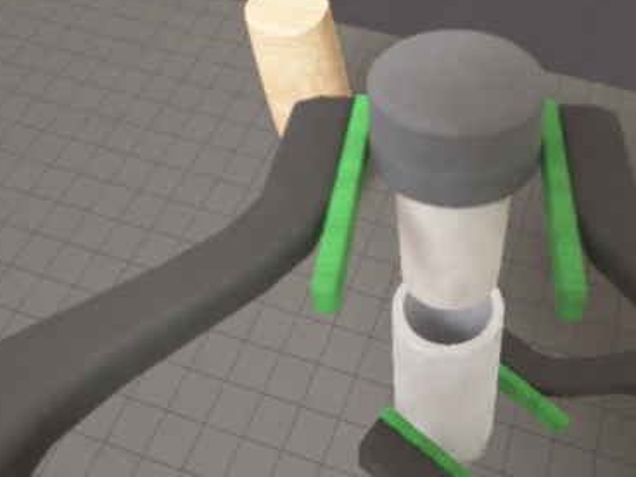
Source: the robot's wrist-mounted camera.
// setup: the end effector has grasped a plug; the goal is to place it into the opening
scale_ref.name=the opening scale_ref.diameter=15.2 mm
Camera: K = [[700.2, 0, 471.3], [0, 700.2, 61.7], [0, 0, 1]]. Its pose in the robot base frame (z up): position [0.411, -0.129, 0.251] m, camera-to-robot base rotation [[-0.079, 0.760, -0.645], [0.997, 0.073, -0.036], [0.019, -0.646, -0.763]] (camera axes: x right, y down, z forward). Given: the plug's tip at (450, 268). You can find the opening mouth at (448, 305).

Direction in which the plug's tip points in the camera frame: [-0.04, 0.83, 0.55]
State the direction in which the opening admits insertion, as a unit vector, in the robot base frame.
[0.28, 0.00, -0.96]
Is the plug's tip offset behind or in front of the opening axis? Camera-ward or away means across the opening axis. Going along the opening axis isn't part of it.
In front
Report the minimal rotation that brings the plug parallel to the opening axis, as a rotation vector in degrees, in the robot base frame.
[0, 0, 0]
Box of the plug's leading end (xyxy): [401, 232, 498, 309]
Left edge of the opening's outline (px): (402, 303)
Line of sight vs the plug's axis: 40 deg
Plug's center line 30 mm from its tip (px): (457, 93)
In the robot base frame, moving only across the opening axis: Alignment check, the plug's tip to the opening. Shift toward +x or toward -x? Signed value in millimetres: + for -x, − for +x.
10.1
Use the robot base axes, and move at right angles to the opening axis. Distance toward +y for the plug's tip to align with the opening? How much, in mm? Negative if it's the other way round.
-0.9
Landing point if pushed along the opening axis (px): (447, 362)
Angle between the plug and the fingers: 90 deg
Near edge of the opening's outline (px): (446, 345)
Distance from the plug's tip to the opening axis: 10.6 mm
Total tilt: 0 deg
